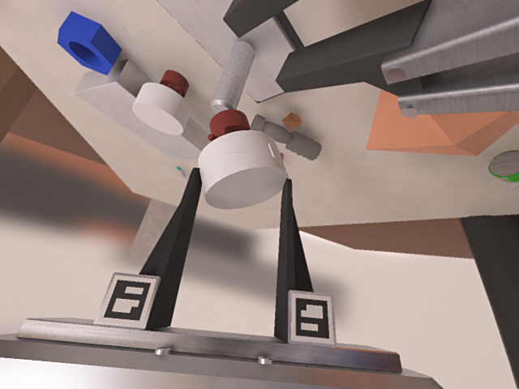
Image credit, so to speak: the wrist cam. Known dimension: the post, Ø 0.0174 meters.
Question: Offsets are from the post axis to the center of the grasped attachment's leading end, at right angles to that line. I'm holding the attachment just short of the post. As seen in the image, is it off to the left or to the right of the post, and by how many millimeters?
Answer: To the right, 6.9 mm
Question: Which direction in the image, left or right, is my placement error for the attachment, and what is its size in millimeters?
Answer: Right, 6.9 mm
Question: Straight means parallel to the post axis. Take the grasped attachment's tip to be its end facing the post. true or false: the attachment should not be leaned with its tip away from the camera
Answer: true
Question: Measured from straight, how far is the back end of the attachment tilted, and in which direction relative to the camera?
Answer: 18.9°, toward the camera
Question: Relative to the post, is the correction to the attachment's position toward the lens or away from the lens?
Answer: Away from the lens
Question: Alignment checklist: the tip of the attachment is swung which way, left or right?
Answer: left
